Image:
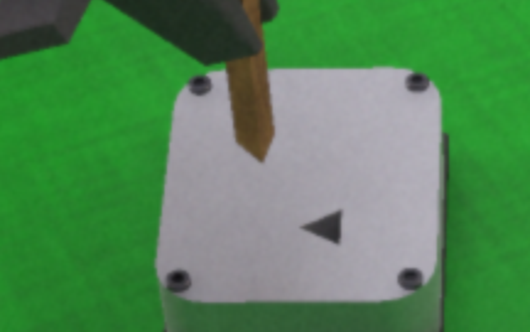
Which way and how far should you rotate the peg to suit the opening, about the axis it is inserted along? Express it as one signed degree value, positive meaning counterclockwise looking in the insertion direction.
+15°

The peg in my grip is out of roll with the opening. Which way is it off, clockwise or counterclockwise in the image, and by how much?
Clockwise, by 15°.

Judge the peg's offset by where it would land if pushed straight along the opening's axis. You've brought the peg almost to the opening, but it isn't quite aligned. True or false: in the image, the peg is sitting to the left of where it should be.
True

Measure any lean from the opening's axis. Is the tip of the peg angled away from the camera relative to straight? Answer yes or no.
yes

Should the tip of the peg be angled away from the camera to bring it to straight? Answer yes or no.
no
